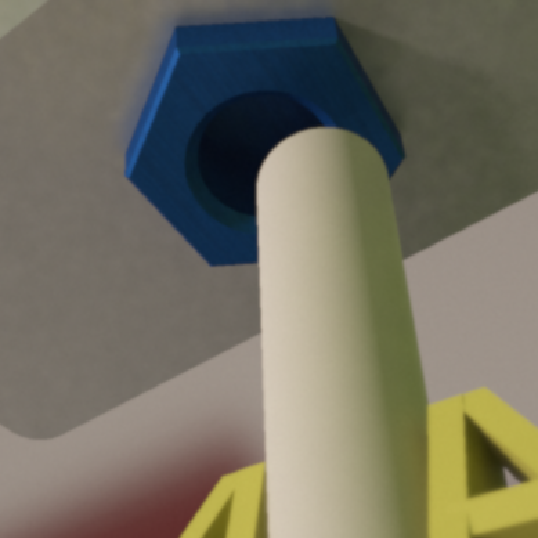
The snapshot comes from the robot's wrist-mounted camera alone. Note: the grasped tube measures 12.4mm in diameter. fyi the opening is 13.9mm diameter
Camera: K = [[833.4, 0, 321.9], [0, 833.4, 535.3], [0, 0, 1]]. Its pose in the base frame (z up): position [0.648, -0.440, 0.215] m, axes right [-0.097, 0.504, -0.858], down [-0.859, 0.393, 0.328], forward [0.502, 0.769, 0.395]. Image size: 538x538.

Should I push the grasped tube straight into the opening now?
No. Tilt the grasped tube's rear end 3 degrees further from the camera, pivoting on its tip. Shift the grasped tube 5.2 mm to the left and 2.6 mm further from the camera. Then slide it straight in.
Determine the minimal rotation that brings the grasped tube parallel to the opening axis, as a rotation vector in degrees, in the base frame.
[0, 0, -4]
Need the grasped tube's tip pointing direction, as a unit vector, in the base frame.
[1.00, 0.06, 0.00]
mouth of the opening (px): [266, 168]
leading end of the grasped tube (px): [323, 190]
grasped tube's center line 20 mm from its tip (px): [338, 339]
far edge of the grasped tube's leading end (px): [327, 245]
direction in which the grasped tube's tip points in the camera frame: [-0.06, -0.83, 0.55]
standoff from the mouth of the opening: 7.9 mm
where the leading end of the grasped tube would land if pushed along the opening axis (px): [315, 138]
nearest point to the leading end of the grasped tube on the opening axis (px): [271, 220]
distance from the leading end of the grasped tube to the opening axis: 5.8 mm
